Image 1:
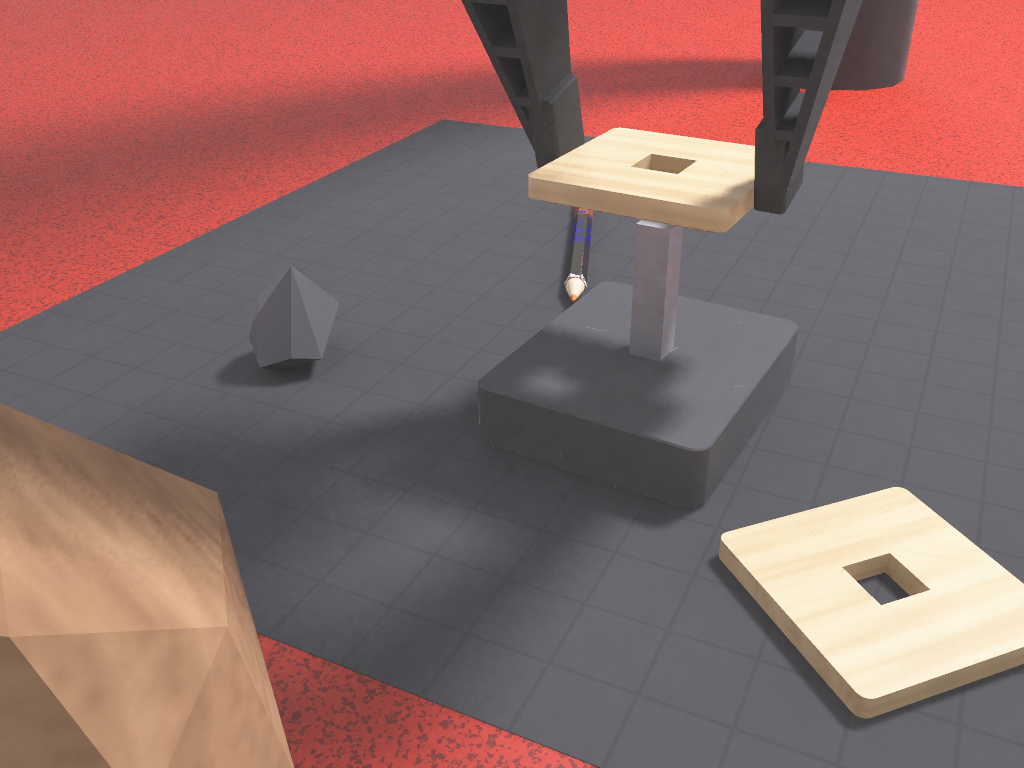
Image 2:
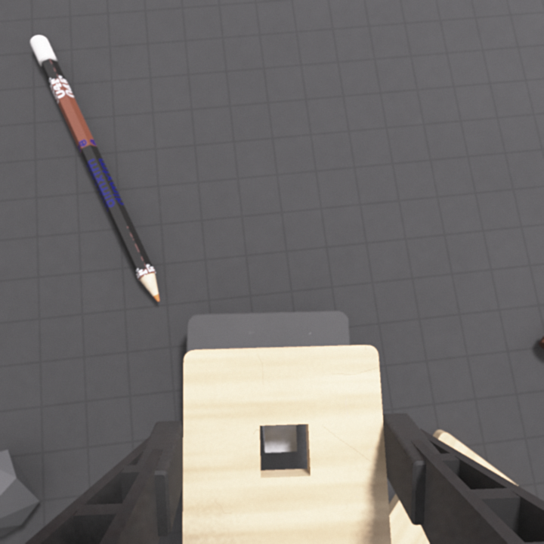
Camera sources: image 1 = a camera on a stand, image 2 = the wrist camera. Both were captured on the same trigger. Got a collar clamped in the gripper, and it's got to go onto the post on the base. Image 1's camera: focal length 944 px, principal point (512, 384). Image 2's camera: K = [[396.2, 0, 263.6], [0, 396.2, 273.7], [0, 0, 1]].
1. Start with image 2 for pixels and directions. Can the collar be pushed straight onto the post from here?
Yes. It's lined up and straight, so push it straight on.
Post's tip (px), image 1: (660, 221)
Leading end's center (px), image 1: (662, 185)
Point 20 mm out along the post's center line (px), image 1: (666, 134)
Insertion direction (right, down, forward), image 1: [0.01, 0.87, 0.50]
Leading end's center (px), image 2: (283, 444)
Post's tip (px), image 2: (280, 435)
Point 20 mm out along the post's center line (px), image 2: (287, 458)
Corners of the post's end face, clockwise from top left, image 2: (264, 419), (295, 417), (297, 451), (265, 452)
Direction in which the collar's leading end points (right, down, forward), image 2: [-0.03, 0.16, 0.99]
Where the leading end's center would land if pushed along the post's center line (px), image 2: (280, 435)
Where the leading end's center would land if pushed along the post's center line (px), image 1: (660, 221)
